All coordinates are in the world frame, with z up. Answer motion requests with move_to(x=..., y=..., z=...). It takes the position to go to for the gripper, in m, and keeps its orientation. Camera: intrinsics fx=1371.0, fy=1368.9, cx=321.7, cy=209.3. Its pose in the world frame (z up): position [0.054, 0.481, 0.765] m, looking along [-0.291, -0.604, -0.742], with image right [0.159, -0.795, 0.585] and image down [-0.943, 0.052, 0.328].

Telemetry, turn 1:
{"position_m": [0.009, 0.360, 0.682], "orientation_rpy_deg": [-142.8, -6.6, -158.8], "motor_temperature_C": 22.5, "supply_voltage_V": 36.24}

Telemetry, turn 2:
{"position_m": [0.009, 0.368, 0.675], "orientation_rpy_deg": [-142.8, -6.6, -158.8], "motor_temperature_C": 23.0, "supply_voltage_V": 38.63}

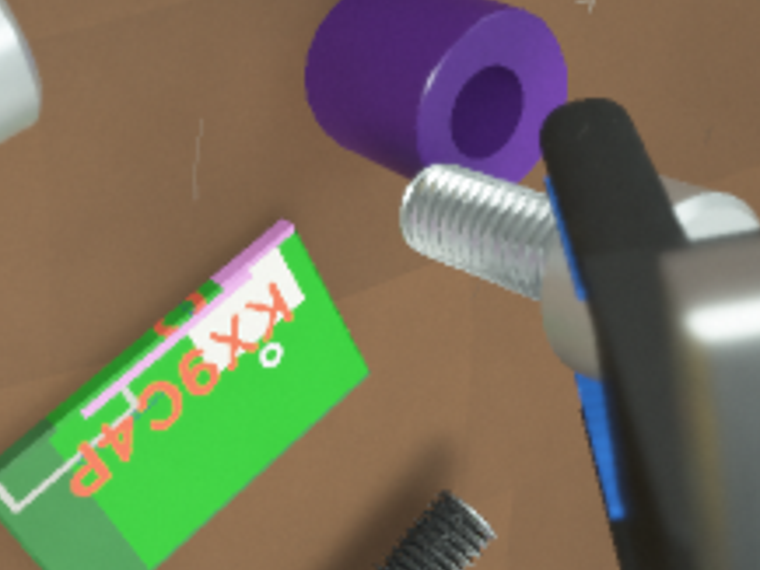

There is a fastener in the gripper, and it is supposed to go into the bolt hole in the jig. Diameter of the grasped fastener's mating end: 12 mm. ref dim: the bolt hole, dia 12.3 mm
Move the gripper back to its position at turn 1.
move_to(x=0.009, y=0.360, z=0.682)
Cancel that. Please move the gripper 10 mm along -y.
move_to(x=0.009, y=0.358, z=0.675)
